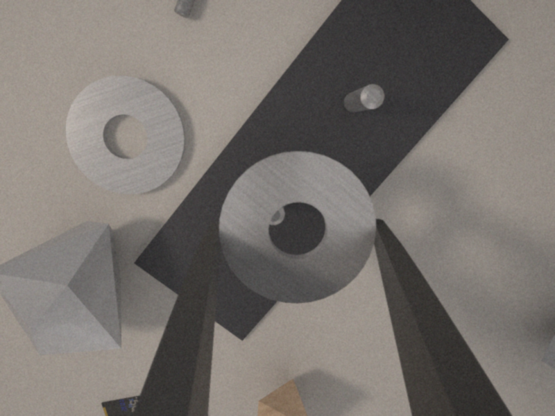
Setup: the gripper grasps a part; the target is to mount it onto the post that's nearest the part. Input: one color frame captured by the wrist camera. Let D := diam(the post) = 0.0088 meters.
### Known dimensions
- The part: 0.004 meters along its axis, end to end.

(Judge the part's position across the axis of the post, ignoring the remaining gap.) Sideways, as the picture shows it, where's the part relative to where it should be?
Too far right
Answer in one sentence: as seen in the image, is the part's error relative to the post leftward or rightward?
Its error is rightward.
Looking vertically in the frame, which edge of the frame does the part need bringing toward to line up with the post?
The top edge
